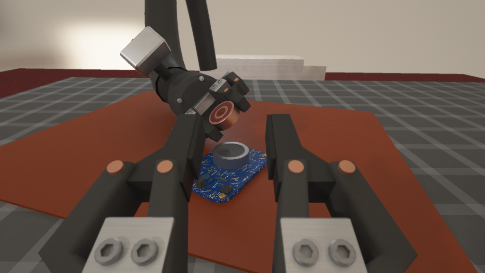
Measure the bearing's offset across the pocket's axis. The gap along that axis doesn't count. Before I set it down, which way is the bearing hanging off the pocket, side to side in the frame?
Left

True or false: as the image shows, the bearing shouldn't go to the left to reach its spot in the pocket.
True

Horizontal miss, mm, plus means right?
-3.0 mm

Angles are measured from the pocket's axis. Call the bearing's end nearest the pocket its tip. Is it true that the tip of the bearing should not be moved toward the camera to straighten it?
No

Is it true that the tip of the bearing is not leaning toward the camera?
Yes

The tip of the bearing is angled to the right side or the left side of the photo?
It is angled to the right side.
